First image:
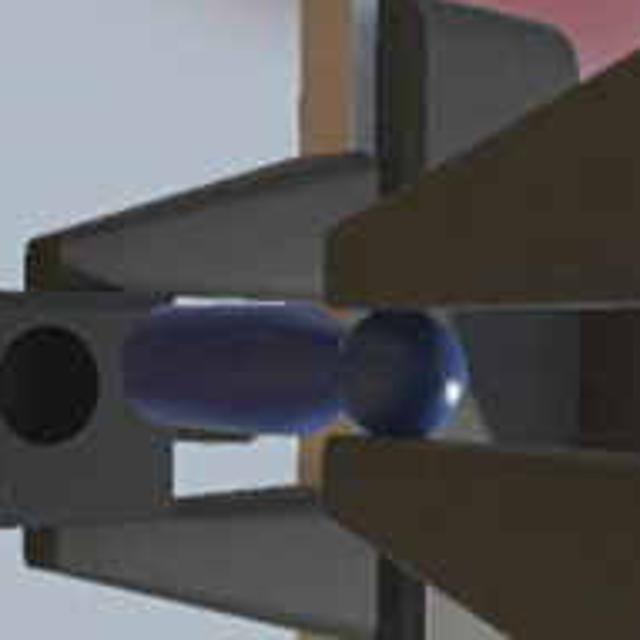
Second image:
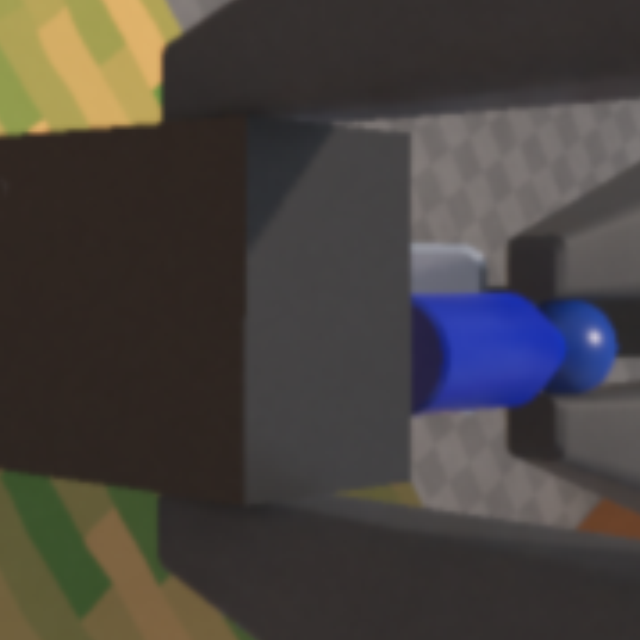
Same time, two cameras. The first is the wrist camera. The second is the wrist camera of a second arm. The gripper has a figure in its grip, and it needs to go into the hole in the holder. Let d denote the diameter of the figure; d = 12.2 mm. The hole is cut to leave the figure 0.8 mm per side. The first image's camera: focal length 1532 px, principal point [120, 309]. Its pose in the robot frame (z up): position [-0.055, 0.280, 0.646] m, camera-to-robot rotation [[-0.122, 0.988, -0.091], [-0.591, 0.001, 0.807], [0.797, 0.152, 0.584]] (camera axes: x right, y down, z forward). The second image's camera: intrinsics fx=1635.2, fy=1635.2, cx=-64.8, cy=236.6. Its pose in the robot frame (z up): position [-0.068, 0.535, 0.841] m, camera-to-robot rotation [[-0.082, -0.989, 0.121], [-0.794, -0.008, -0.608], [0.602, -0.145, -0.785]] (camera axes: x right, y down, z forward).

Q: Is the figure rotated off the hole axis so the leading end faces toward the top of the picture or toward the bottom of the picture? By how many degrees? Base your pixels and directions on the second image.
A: 0°
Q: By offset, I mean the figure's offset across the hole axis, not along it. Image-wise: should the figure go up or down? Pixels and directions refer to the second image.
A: Up
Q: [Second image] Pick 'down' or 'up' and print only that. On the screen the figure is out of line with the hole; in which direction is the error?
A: down
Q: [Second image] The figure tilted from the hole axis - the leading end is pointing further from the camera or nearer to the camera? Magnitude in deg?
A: 0°
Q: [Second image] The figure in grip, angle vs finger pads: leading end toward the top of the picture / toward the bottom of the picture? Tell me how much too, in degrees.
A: 0°
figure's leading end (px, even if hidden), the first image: [169, 365]
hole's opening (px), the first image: [48, 385]
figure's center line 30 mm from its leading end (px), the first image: [369, 372]
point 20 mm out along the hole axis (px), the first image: [144, 391]
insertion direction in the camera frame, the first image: [-0.54, 0.01, 0.84]
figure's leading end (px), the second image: [392, 355]
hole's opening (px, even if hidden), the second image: [234, 332]
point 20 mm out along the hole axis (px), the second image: [366, 328]
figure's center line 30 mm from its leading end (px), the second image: [547, 347]
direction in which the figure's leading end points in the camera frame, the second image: [-0.75, -0.02, -0.66]
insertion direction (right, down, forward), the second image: [-0.75, -0.02, -0.66]
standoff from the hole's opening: 24 mm
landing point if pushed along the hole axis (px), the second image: [234, 363]
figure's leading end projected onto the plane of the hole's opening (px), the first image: [48, 361]
